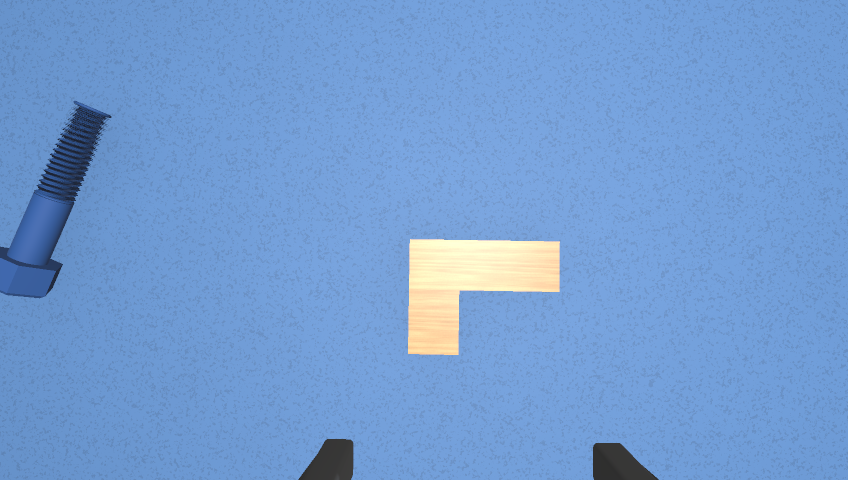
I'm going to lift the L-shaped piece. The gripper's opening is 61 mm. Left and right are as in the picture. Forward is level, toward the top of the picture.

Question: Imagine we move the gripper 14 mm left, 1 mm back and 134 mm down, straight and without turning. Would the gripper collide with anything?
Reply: No
